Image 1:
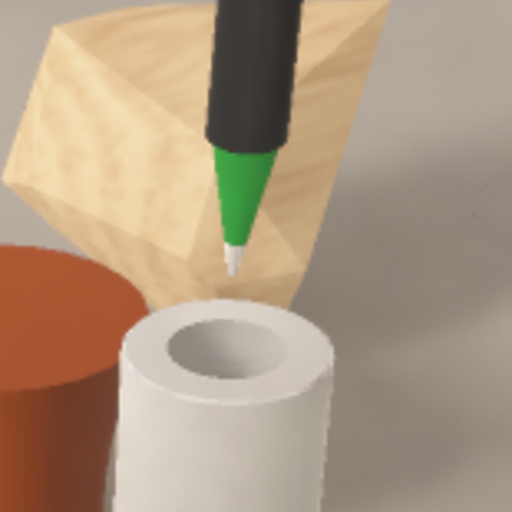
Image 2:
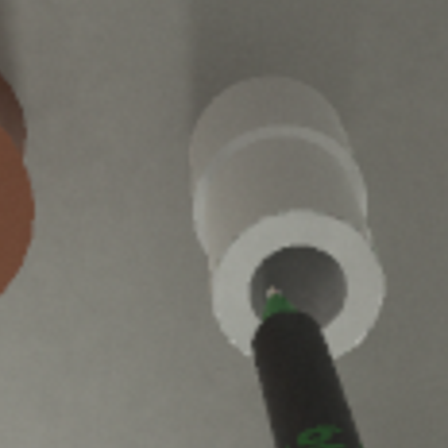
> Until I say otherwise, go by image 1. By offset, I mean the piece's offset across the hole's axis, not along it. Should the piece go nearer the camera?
Yes
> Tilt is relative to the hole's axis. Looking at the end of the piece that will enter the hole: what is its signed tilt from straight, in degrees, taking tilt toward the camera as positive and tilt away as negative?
-2°
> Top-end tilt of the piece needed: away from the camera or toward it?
The top end needs tilting 2° away from the camera.
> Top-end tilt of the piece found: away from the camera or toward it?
The top end is tilted 2° toward the camera.
